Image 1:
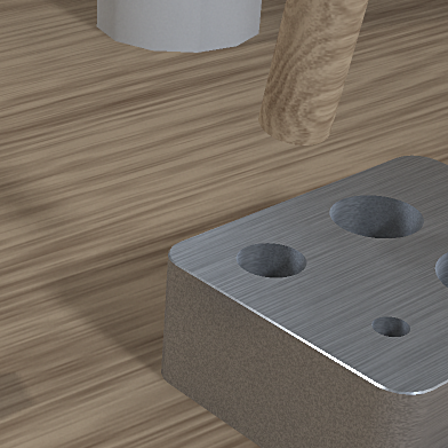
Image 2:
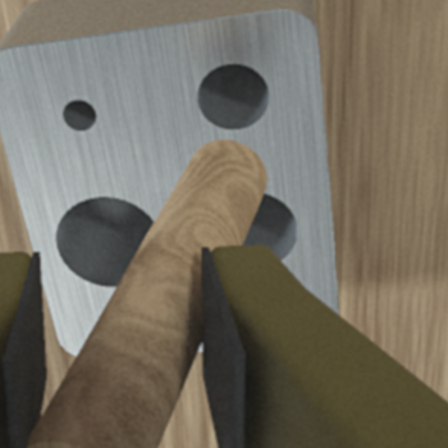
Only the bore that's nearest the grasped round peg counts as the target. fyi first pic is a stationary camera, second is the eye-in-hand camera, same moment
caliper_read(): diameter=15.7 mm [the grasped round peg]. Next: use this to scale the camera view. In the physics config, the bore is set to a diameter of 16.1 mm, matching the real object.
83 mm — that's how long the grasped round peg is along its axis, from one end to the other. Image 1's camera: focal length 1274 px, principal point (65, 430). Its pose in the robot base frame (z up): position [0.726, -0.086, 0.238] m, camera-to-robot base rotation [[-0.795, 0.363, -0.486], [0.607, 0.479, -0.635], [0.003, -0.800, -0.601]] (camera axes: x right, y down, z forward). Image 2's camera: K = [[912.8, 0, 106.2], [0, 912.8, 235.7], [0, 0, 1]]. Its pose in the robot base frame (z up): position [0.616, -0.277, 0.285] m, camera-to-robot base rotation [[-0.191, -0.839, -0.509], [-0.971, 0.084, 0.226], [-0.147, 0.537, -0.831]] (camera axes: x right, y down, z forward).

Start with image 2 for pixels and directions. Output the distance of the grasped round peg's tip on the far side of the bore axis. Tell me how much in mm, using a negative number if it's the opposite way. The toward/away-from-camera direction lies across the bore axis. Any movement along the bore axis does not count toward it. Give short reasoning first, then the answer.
Image 2: tip at (227, 175), bore at (233, 97)
Image 1: tip at (294, 124), bore at (271, 260)
Let g be the gap along the axis, d the offset away from image 2's camera, and s the offset to the right in image 2
s ≈ 0.1 mm
In image 2 it looks 15.2 mm out along the axis: 0.41 g + 0.91 d = 15.2
In image 1 it looks 29.1 mm out along the axis: 0.88 g + 0.29 d + 0.39 s = 29.1
Solving: g = 32.3 mm, d = 2.1 mm
Answer: 2.1
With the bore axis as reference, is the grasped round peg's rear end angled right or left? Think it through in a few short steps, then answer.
Tip at (227, 175)
50 mm back along its center line: (151, 328)
If it were straight, that would be at (215, 336)
The difference has a component of 64.1 px left
At about 6.64 px/mm, that's 64.1 / 6.64 = 9.7 mm
Its rear end leans asin(9.7 / 50) = 11° that way, so its tip points right
Answer: Left
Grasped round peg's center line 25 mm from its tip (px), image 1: (322, 16)
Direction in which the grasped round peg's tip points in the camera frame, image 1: [-0.09, 0.68, 0.73]
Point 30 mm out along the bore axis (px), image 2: (228, 160)
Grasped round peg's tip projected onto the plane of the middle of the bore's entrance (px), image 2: (232, 106)
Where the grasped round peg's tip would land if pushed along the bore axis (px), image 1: (278, 257)
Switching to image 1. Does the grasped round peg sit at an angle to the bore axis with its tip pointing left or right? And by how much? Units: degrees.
Left, 7°
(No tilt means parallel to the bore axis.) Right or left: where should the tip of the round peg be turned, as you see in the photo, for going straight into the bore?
right
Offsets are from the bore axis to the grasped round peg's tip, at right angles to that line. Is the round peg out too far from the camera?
Yes
